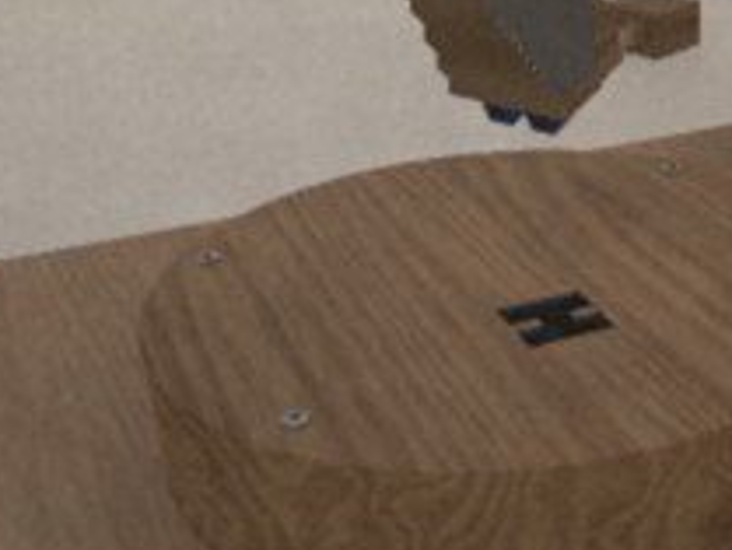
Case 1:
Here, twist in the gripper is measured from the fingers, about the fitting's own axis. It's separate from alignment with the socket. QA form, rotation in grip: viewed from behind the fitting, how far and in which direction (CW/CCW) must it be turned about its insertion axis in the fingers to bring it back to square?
27° CW

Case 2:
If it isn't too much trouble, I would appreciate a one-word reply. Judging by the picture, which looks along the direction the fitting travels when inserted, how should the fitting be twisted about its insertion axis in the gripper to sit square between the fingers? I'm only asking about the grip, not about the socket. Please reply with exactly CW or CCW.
CW

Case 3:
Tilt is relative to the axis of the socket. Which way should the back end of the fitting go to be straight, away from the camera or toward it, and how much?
Away from the camera, 16 degrees.

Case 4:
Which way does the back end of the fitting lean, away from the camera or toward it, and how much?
Toward the camera, 16 degrees.

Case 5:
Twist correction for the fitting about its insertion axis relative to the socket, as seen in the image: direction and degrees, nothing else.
clockwise 27°

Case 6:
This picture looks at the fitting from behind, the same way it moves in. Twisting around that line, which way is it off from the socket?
Counterclockwise.

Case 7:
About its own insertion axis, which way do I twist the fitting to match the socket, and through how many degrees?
Clockwise, through 27 degrees.

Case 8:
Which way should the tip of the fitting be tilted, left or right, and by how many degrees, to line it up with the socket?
Left, 16 degrees

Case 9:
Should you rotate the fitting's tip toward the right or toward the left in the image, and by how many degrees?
Toward the left, 16°

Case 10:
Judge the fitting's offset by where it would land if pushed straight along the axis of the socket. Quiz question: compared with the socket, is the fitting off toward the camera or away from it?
Away from it
